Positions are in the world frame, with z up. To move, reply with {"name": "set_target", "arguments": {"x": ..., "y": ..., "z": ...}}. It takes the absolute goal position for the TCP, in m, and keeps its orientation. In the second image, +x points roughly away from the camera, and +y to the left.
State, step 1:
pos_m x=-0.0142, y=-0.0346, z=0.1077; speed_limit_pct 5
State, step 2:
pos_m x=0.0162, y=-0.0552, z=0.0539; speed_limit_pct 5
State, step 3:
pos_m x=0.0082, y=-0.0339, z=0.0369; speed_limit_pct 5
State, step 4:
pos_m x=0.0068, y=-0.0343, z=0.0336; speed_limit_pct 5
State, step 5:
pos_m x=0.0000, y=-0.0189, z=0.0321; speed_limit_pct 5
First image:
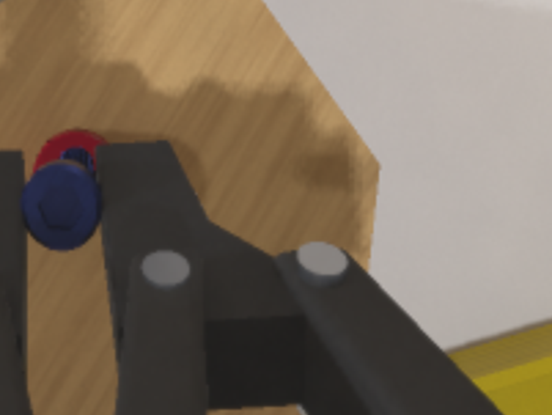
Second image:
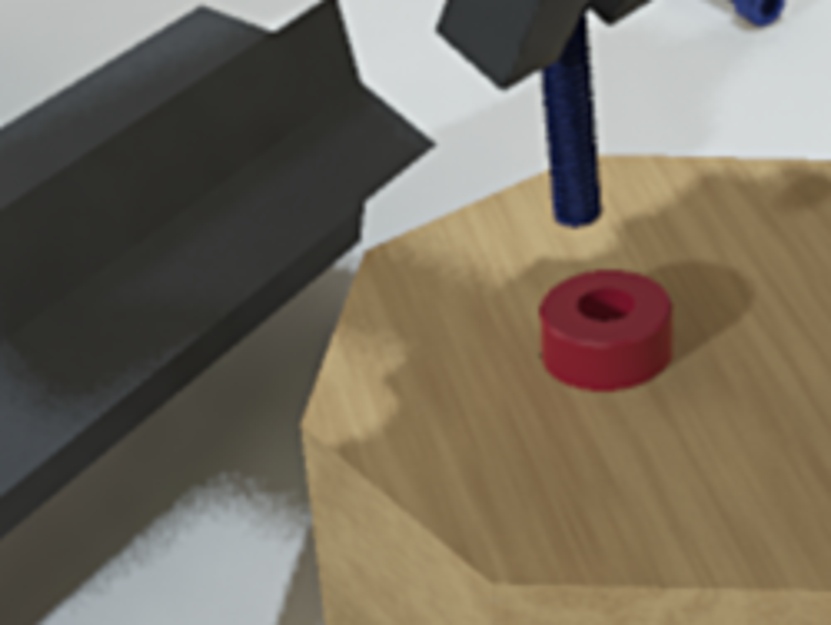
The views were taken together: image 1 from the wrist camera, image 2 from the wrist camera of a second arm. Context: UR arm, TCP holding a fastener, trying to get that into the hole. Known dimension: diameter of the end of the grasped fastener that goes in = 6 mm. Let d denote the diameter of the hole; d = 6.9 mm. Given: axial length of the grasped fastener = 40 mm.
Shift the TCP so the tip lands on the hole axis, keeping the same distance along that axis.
{"name": "set_target", "arguments": {"x": -0.0023, "y": -0.0218, "z": 0.0321}}

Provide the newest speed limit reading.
5%

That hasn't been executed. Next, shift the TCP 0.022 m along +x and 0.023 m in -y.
{"name": "set_target", "arguments": {"x": 0.0220, "y": -0.0419, "z": 0.0321}}

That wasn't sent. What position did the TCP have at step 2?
x=0.0162, y=-0.0552, z=0.0539
